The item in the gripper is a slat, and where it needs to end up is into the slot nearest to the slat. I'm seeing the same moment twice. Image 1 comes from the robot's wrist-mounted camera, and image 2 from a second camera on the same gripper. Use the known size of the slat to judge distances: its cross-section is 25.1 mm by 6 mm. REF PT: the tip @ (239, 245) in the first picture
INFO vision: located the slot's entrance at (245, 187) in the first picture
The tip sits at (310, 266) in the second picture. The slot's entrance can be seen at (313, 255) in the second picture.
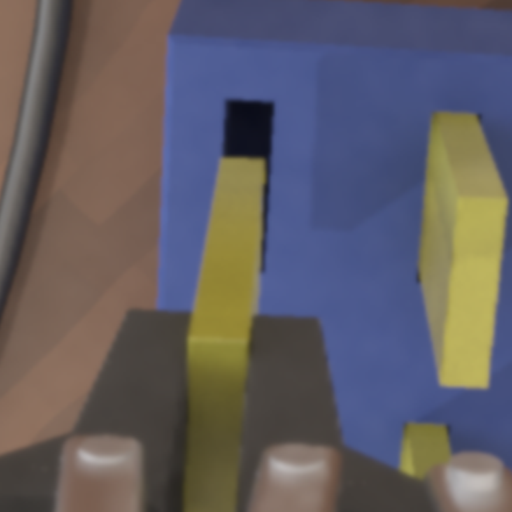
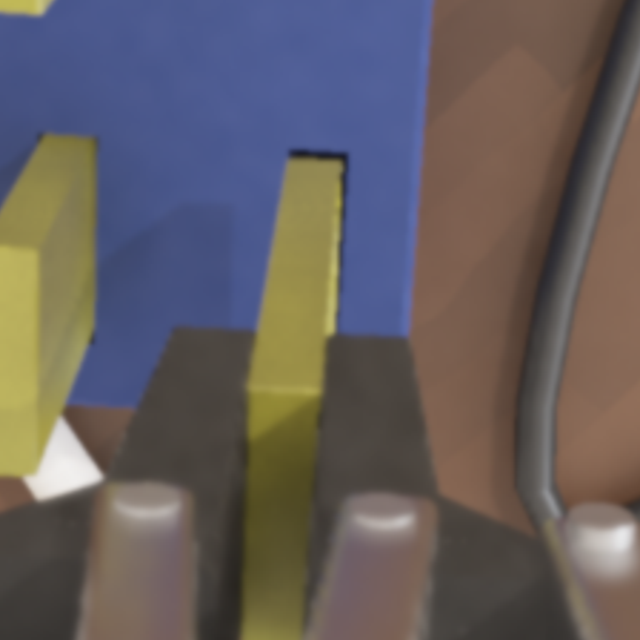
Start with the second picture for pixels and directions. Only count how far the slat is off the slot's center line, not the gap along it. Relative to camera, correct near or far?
Far
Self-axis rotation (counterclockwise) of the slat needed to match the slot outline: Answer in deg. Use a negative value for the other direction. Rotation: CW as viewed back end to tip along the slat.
-1
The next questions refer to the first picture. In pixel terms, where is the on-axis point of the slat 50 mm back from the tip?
(223, 378)
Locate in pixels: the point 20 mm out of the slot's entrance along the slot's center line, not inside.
(240, 227)
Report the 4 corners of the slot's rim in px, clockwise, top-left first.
(225, 98), (274, 101), (264, 273), (216, 270)
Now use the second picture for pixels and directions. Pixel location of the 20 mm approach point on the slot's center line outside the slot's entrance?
(306, 309)
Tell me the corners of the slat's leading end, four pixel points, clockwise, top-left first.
(287, 158), (341, 160), (332, 370), (280, 368)
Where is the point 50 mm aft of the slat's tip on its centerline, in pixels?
(290, 433)
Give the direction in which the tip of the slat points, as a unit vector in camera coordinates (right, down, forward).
[0.02, -0.34, 0.94]
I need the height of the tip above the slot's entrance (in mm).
16 mm
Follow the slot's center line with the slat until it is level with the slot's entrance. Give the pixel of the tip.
(315, 224)
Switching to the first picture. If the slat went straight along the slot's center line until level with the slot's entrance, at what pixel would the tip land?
(243, 212)
